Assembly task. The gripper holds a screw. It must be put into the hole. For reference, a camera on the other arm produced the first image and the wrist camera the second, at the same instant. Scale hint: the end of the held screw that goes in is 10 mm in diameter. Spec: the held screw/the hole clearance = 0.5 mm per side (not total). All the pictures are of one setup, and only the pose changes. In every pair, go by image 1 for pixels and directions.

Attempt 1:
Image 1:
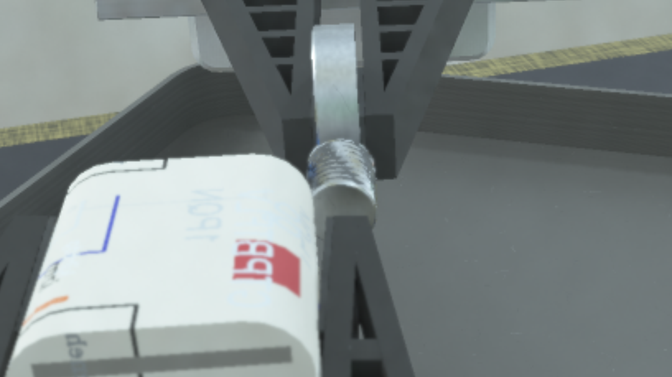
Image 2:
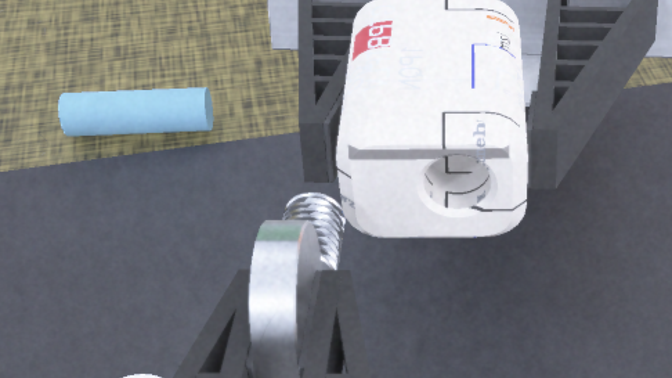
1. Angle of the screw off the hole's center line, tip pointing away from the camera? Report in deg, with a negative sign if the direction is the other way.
1

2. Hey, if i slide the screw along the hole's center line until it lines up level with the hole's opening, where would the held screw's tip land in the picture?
(341, 230)

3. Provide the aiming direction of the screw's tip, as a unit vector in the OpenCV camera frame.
[0.07, 0.53, -0.85]

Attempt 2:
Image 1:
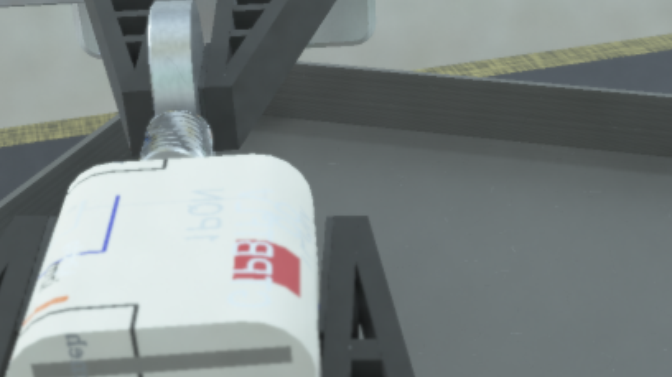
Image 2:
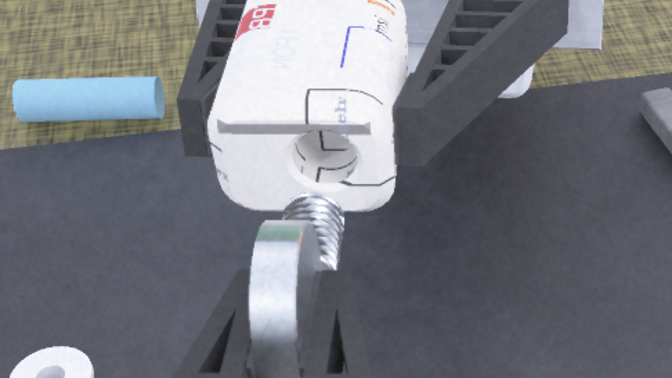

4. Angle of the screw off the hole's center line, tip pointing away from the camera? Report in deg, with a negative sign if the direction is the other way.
0

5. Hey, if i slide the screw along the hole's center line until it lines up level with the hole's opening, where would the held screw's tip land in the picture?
(163, 228)

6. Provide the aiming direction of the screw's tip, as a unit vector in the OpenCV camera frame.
[0.09, 0.52, -0.85]

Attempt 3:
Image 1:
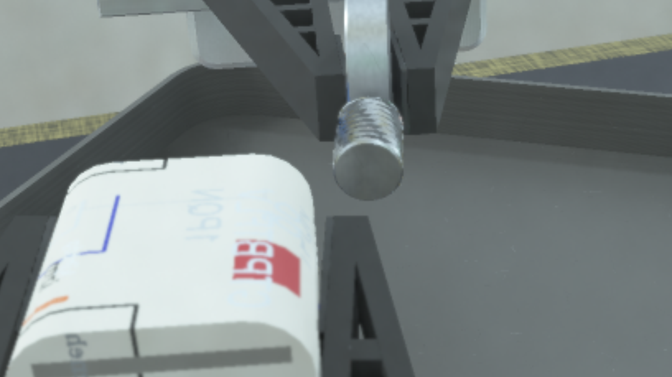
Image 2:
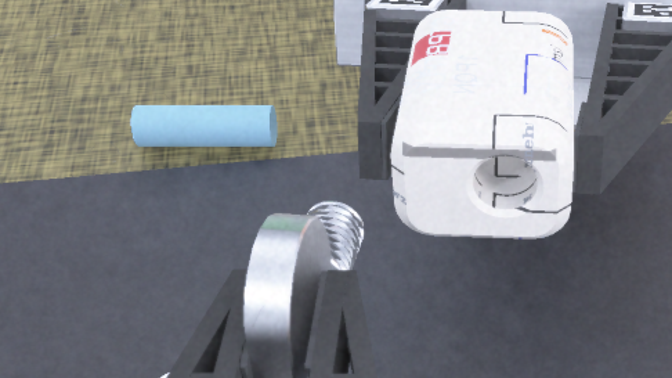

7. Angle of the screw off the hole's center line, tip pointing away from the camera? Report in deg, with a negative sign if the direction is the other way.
4

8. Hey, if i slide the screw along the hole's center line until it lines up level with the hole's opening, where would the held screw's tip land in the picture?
(372, 213)

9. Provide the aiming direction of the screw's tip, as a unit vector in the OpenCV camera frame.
[0.02, 0.58, -0.82]

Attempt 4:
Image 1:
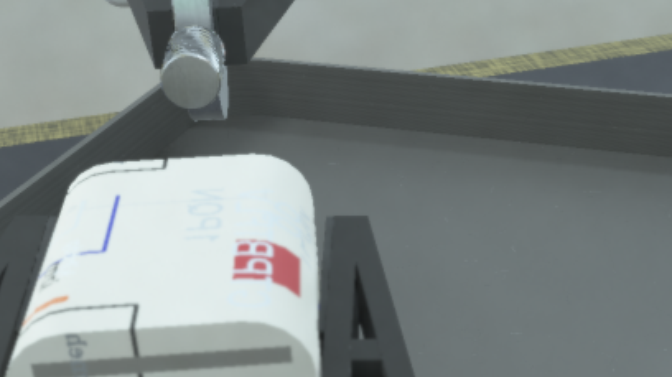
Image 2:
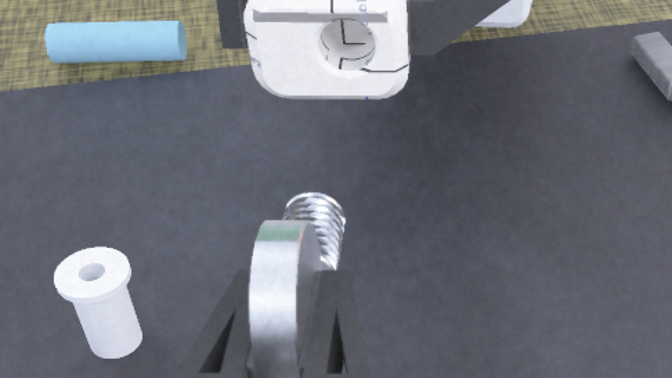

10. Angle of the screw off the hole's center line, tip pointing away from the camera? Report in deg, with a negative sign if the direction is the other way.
0

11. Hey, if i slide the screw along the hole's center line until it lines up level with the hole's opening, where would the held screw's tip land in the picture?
(163, 228)

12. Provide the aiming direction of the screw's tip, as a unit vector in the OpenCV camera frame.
[0.09, 0.52, -0.85]
